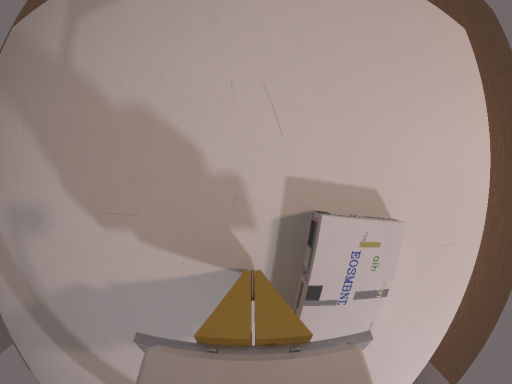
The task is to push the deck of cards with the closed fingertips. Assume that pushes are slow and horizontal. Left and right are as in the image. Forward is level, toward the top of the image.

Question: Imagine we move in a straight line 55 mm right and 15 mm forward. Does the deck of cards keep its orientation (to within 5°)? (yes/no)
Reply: no

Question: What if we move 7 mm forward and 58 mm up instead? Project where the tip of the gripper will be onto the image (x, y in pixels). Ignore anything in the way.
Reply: (253, 322)
